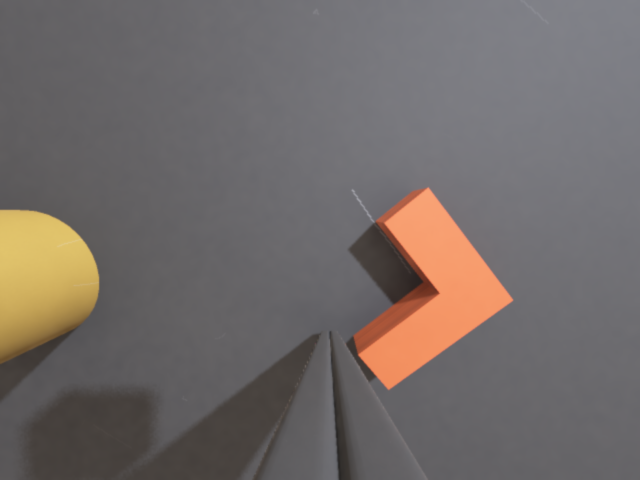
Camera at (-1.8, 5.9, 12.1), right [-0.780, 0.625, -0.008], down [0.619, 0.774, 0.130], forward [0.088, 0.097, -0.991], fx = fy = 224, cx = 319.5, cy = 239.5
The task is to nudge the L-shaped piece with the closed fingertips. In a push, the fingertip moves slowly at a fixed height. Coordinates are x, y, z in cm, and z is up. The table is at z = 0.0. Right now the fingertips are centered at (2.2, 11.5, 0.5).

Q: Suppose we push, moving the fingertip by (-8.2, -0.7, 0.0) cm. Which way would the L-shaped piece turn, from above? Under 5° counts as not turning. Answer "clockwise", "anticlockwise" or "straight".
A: clockwise
